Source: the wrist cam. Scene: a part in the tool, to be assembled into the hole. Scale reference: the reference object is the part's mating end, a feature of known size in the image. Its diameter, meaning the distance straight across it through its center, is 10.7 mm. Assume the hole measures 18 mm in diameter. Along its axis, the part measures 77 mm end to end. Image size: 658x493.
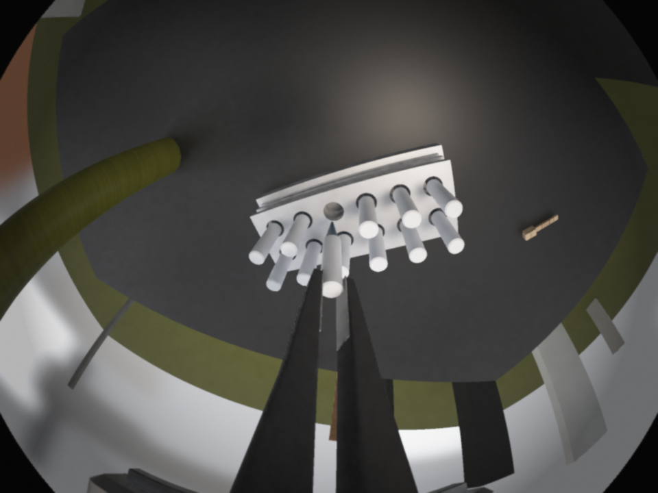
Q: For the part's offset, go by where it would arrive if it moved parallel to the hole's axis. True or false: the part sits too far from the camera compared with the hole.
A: True
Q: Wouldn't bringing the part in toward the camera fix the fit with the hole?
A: Yes
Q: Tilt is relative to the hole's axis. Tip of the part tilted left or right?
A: Left
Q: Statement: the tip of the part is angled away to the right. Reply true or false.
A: false
